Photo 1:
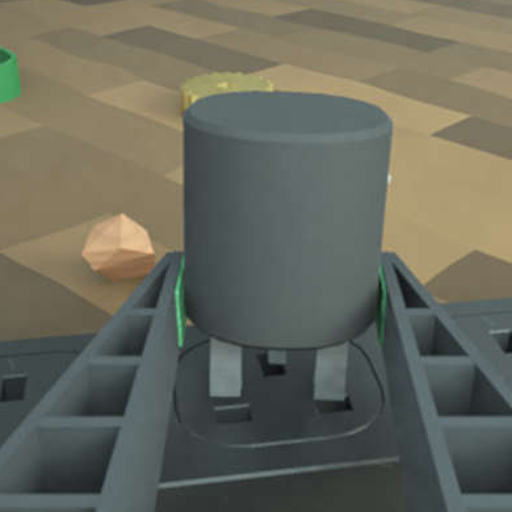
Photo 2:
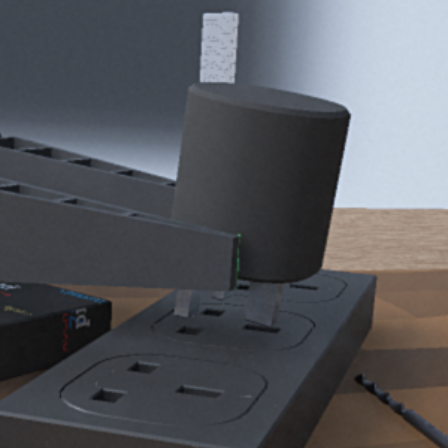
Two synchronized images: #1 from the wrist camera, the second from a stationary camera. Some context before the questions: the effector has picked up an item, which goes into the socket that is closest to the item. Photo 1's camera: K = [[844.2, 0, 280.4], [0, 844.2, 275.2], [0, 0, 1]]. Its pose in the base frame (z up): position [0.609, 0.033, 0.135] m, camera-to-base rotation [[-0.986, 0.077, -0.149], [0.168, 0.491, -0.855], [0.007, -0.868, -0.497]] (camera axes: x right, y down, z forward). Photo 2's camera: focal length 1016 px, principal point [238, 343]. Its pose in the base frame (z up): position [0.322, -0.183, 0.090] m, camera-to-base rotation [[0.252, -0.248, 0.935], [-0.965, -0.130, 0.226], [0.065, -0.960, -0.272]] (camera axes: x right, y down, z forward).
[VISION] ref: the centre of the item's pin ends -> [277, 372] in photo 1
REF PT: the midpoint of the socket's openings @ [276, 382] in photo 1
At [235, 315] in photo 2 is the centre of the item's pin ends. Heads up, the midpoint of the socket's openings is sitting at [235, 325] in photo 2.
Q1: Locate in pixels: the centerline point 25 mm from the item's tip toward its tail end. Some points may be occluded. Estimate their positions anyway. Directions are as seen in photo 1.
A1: [281, 270]
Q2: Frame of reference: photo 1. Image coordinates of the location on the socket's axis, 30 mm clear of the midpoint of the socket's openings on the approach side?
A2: [276, 266]
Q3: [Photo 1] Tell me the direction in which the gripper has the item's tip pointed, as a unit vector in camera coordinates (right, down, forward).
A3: [-0.04, 0.92, 0.39]
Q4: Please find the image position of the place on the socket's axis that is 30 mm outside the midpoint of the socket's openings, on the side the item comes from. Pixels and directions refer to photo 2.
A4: [242, 216]
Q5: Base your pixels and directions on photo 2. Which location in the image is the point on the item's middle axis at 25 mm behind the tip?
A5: [249, 226]
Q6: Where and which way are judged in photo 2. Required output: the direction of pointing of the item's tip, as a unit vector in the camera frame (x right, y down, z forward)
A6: [-0.15, 0.93, 0.34]
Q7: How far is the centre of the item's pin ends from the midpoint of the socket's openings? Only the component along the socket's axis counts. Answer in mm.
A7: 2.9 mm
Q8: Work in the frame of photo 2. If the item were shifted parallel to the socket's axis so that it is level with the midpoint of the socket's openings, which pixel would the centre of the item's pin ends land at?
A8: [234, 325]
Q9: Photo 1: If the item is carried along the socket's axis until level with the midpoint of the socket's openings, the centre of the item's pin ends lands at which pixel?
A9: [276, 383]
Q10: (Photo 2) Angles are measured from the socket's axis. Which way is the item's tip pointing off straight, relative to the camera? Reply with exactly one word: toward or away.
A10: away
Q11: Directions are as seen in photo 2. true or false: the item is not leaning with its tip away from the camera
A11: false
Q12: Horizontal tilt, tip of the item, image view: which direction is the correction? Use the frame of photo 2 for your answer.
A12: Right
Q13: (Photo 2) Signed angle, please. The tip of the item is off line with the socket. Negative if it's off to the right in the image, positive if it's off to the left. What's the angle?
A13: 5°
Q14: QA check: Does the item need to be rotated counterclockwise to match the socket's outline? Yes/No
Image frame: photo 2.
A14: Yes
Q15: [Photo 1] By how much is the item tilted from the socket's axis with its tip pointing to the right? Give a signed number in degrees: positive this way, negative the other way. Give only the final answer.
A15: -2
